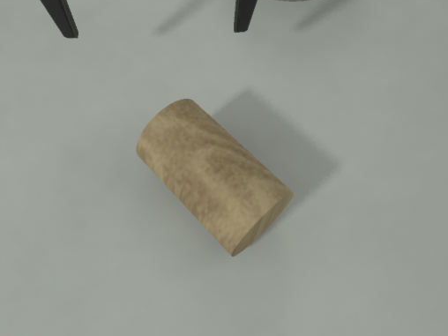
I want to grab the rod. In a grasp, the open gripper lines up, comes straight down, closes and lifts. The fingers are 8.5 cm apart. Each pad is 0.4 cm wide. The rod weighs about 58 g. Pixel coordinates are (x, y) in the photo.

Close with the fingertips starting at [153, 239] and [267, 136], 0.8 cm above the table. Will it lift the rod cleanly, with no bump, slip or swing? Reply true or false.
true
